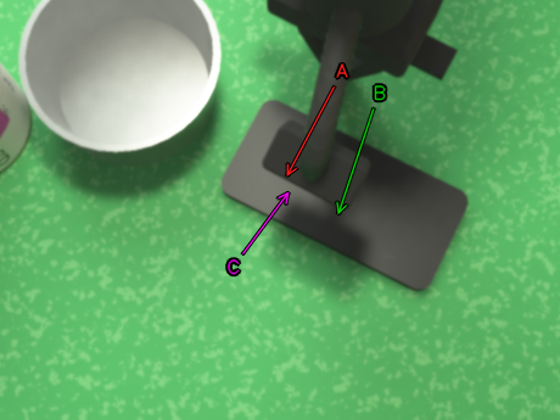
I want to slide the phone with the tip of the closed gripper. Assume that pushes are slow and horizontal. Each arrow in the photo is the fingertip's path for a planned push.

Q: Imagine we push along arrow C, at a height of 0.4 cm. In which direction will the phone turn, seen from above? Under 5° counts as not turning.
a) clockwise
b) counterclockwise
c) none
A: a
